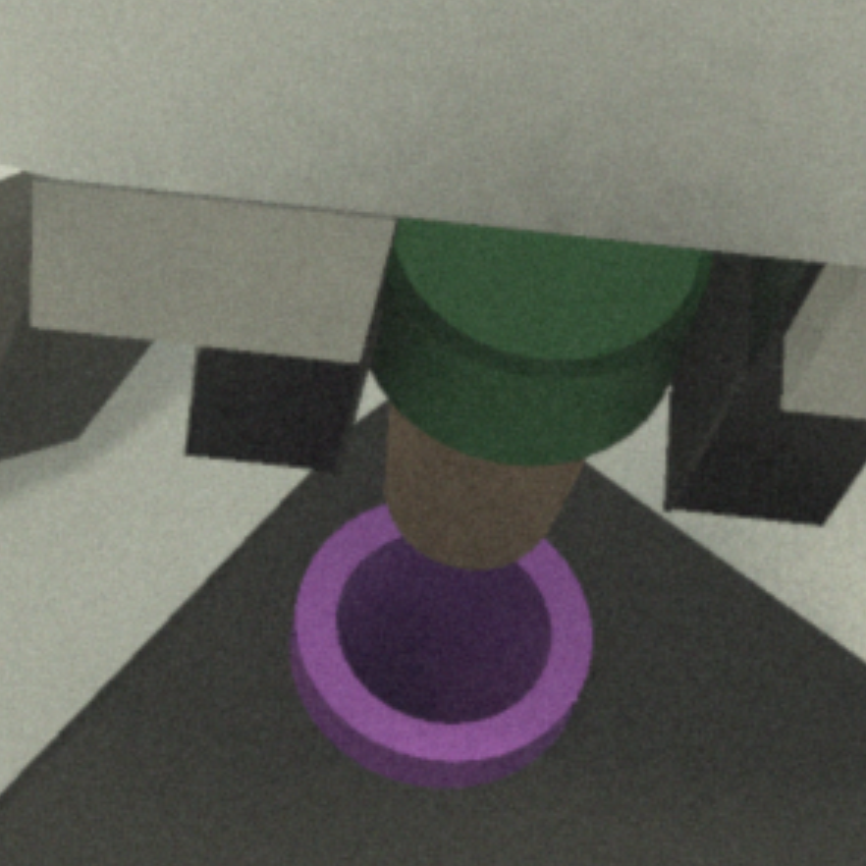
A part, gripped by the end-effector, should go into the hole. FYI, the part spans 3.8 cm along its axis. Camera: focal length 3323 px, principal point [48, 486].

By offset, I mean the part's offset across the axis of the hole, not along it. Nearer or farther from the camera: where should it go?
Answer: nearer

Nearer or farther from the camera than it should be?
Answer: farther

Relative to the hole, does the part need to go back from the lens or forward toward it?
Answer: Forward toward the lens, 5.8 mm.
